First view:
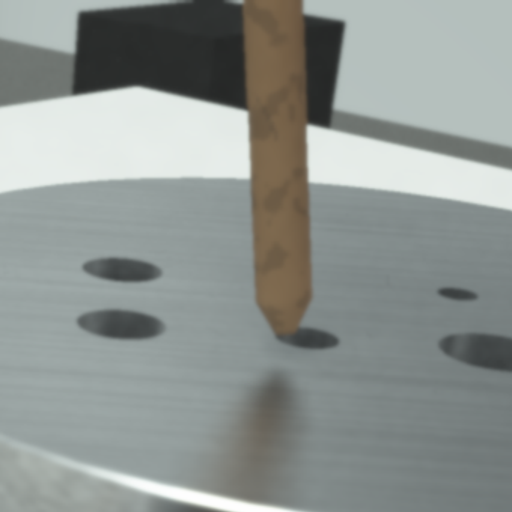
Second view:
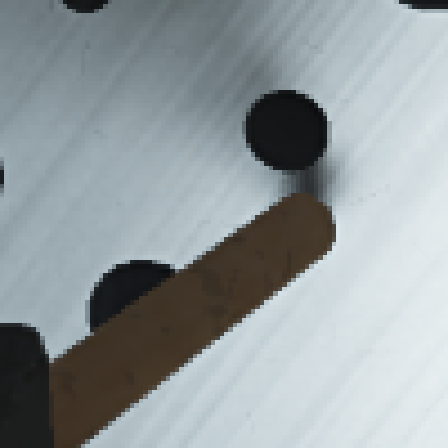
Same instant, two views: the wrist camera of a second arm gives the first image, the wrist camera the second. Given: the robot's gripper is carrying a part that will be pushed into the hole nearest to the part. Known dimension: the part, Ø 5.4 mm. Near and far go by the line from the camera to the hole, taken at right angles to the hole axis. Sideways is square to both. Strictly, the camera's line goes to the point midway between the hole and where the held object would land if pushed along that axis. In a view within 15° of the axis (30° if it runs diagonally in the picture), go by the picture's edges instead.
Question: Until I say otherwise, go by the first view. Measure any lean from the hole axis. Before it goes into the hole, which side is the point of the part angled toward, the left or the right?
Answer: It's angled toward the right.

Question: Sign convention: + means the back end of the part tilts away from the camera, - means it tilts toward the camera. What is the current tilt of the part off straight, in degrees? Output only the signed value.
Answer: +10.0

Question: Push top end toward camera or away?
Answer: toward

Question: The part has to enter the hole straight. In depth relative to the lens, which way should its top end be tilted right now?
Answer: Toward the lens

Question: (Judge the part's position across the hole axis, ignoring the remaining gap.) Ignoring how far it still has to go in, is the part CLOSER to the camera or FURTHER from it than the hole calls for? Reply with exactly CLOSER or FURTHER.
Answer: CLOSER

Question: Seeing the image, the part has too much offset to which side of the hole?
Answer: The left

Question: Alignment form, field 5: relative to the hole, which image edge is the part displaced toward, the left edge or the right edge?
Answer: Left edge
